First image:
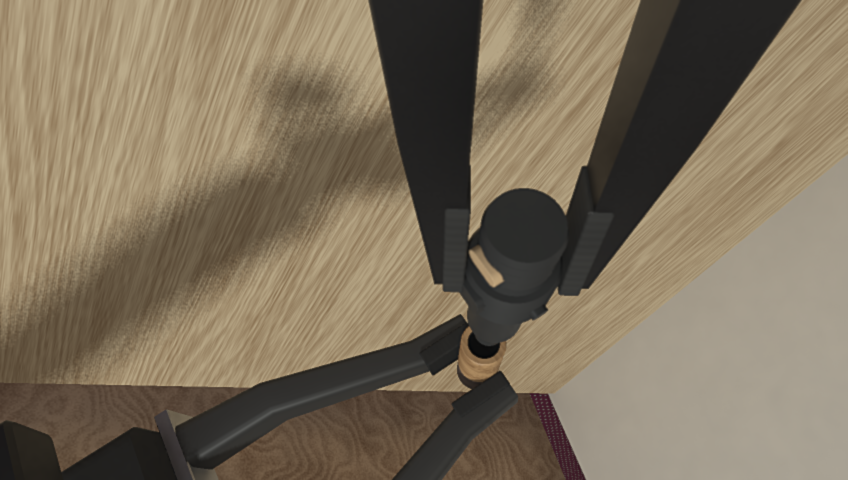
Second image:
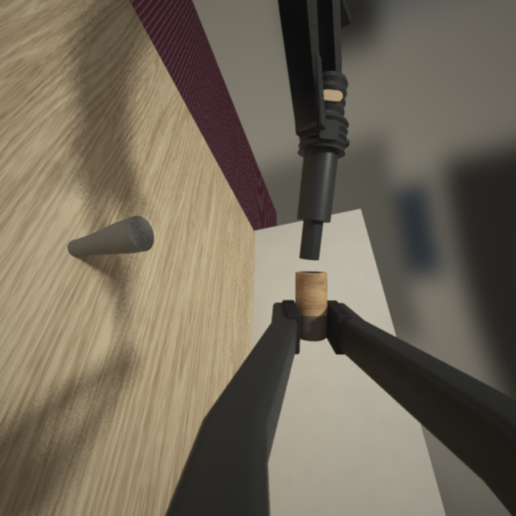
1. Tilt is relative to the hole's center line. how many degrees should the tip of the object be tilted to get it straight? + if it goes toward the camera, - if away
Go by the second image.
+3°
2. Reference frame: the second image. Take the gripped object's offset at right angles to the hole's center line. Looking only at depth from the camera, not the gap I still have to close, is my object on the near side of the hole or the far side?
It's on the far side.
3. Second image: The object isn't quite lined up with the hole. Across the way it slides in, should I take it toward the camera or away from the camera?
toward
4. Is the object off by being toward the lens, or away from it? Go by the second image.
Away from the lens, 1.8 mm.
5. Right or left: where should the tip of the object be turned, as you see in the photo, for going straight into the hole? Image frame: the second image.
right
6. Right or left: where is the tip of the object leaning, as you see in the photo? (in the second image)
left
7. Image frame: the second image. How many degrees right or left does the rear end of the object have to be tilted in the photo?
6° left.
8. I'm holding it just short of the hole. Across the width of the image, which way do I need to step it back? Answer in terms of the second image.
To the right.
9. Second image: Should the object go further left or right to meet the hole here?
right
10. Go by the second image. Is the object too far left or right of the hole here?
left
